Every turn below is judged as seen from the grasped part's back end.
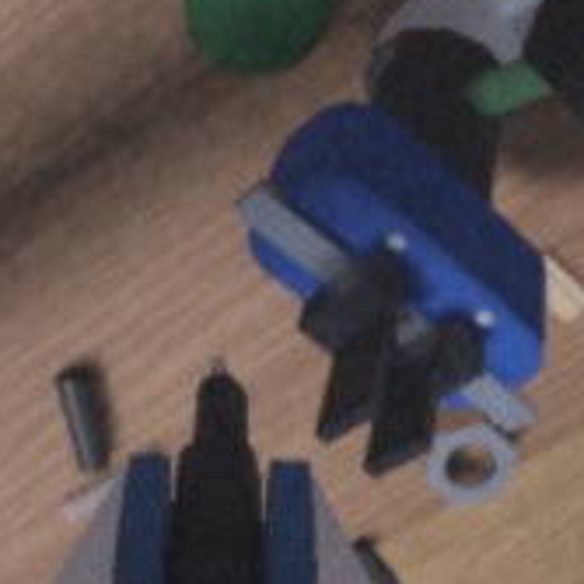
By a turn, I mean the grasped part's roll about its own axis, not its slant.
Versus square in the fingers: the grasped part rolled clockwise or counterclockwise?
counterclockwise
